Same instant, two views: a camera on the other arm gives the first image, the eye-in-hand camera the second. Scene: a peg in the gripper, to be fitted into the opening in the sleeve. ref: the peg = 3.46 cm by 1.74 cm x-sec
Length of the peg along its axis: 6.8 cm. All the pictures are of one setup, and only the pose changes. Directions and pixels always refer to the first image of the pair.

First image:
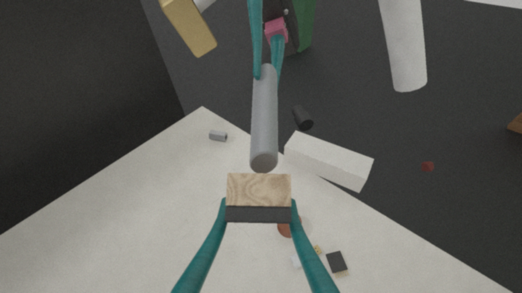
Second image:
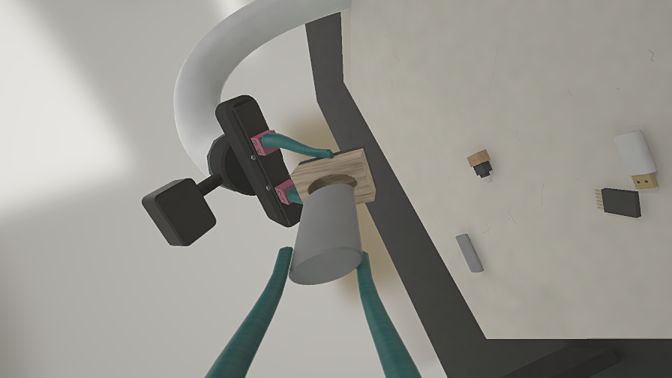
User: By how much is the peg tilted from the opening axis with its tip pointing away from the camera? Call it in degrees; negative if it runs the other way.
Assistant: -12
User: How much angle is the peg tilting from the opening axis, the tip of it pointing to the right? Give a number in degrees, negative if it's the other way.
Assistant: 0
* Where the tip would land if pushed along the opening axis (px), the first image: [263, 179]

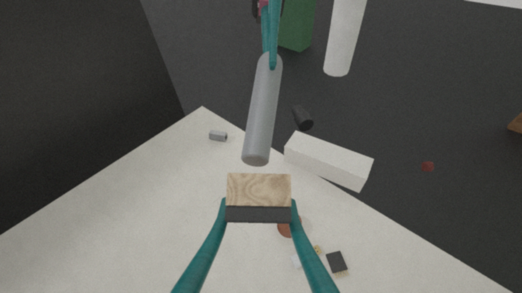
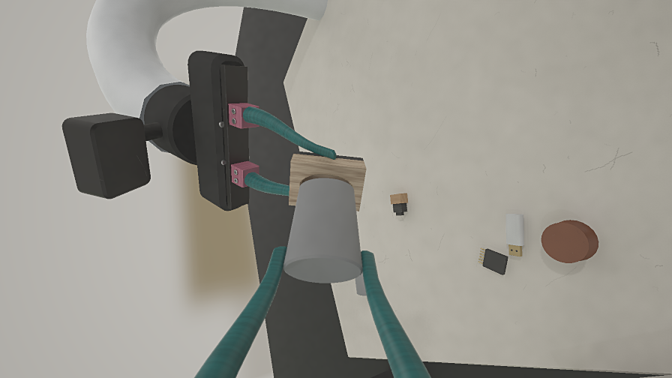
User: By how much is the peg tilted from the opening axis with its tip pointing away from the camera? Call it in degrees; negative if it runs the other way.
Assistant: 0
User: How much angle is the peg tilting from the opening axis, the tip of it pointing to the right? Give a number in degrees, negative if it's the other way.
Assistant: -7
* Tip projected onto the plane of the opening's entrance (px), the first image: [253, 179]
